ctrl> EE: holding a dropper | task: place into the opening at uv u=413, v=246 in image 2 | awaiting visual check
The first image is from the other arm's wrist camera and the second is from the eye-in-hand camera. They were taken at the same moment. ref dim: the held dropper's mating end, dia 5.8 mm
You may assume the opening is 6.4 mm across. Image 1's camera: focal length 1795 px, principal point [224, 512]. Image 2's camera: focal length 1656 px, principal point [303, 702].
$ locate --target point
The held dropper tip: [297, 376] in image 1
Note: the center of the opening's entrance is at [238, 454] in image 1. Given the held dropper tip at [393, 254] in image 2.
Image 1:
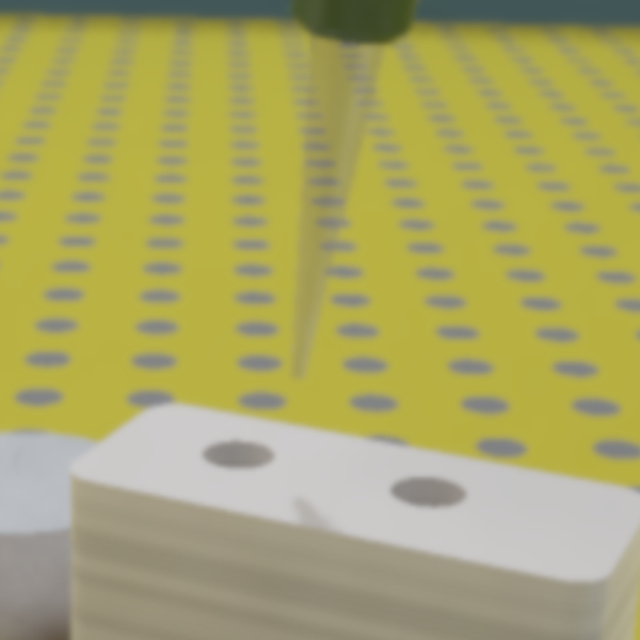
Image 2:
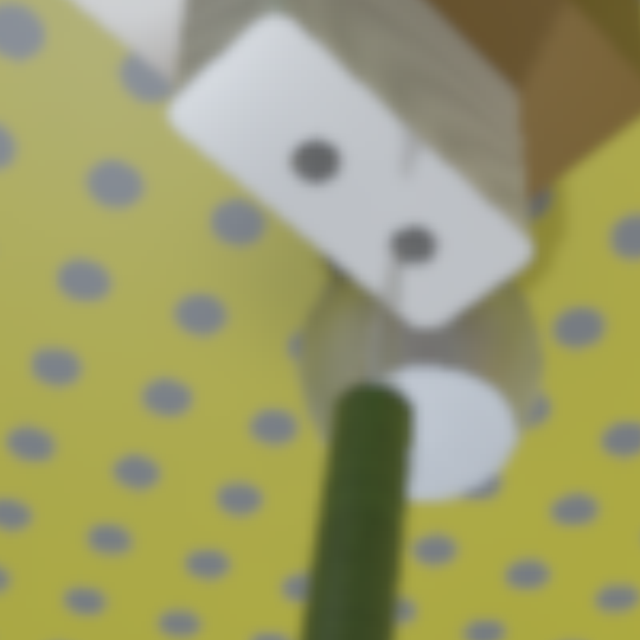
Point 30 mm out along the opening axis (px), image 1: [247, 102]
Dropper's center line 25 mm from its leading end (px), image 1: [343, 69]
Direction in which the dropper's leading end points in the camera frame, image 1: [-0.12, 0.89, 0.43]
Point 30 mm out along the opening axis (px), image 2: [418, 417]
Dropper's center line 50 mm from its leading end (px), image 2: [357, 557]
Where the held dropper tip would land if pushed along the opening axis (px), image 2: [392, 207]
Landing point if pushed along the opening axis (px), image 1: [293, 476]

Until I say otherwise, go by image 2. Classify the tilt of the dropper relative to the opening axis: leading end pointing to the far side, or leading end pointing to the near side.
Far side

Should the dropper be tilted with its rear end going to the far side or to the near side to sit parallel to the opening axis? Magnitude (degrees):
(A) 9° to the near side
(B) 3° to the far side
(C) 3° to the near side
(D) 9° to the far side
B

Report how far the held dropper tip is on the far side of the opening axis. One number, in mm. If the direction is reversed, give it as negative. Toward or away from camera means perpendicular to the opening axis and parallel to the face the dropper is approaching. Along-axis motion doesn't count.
-5.9

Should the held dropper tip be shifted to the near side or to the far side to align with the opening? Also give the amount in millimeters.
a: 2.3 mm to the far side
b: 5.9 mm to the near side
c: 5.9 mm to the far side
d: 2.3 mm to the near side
c

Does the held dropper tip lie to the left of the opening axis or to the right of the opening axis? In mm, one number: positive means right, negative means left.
-2.3

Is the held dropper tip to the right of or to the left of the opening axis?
Left

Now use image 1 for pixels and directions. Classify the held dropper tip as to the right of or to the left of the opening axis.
Right
